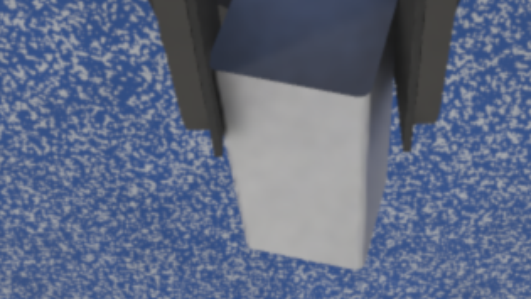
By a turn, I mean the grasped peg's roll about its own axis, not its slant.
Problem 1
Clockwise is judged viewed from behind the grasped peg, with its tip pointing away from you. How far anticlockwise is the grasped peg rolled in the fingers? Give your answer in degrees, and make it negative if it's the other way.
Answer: -16
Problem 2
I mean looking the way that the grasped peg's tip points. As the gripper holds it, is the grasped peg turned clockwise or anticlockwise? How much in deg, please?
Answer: clockwise, 16 degrees
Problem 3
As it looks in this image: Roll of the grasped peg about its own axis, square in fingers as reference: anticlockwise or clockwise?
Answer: clockwise
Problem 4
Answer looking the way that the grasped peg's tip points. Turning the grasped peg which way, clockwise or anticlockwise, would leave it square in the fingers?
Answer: anticlockwise
